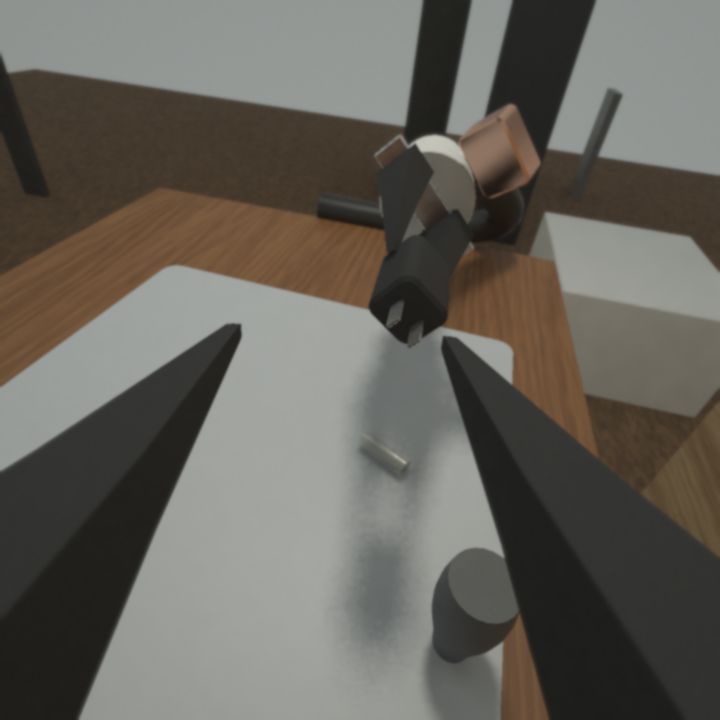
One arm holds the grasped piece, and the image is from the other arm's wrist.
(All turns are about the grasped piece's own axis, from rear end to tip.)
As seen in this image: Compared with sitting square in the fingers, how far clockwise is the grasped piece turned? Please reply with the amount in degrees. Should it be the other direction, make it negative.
-6

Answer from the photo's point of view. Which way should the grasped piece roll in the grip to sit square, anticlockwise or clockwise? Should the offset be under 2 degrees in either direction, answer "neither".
clockwise

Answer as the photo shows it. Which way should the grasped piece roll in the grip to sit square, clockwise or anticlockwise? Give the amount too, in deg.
clockwise, 6 degrees
